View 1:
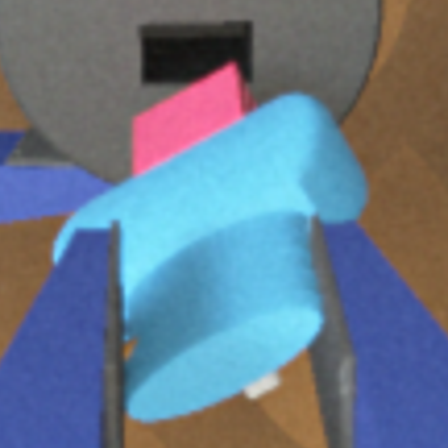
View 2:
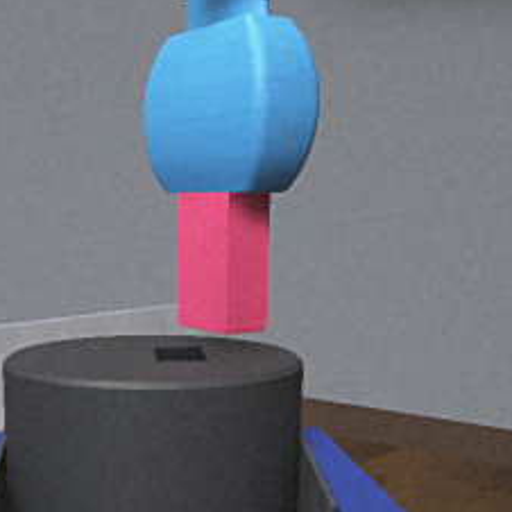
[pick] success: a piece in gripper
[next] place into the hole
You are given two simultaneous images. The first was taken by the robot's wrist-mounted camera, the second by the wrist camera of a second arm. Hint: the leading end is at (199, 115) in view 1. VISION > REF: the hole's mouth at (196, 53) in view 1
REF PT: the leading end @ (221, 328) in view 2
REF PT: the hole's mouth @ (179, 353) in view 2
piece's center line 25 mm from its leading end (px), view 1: (207, 193)
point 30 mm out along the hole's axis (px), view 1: (205, 138)
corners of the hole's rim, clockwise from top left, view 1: (139, 24), (253, 21), (253, 83), (141, 86)
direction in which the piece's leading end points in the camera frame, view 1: [-0.01, -0.37, 0.93]
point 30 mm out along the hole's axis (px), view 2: (180, 154)
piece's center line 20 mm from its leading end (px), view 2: (223, 196)
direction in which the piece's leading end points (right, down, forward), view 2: [0.01, 0.97, 0.24]
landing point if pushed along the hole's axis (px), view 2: (220, 353)
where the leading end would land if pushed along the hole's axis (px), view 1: (198, 105)

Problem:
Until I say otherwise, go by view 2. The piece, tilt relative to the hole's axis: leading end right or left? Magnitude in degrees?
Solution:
0°

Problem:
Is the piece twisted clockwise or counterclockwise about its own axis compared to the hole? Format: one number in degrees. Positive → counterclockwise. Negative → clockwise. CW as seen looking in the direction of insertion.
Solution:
29

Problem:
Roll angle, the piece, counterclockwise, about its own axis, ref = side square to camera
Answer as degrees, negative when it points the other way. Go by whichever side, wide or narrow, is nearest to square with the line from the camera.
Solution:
35

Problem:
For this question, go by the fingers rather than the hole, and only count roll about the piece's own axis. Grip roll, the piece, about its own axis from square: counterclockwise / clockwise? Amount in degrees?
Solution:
29° counterclockwise
